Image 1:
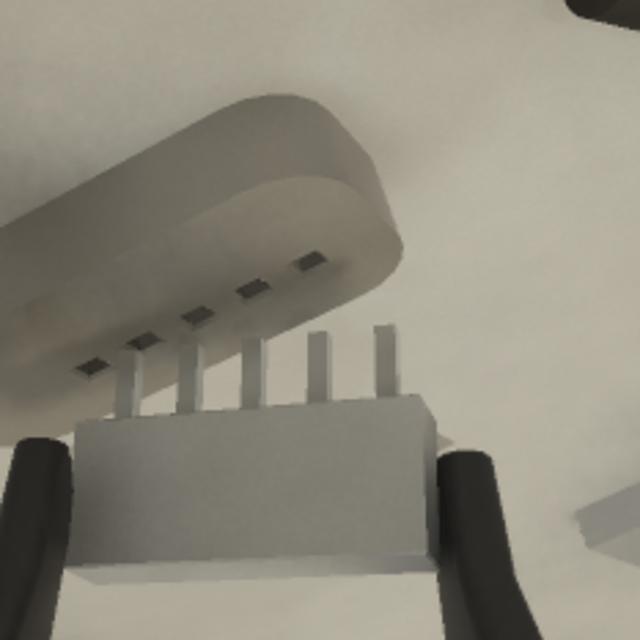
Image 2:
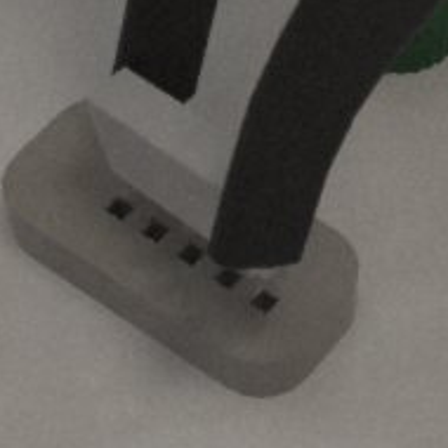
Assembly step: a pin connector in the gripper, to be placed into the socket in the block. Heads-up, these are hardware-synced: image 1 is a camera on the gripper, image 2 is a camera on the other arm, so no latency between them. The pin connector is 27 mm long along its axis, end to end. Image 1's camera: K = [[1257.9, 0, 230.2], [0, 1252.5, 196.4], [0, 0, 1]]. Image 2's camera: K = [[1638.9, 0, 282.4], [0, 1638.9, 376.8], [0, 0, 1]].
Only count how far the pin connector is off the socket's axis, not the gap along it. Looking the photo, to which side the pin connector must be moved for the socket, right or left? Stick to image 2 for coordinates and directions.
Left
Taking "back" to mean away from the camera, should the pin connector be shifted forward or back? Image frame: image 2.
back
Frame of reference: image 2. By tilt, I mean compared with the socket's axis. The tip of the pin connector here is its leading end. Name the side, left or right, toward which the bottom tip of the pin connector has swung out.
right
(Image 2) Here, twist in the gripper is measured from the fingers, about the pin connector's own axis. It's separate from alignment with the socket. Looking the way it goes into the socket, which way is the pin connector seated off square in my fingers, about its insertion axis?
Counterclockwise
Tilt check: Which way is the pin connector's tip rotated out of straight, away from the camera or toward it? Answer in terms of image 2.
The tip is rotated 11° toward the camera.
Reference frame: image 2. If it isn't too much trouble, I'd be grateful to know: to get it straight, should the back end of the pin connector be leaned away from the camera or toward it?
Toward
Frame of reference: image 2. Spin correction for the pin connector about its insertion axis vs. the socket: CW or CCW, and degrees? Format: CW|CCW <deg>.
CCW 11
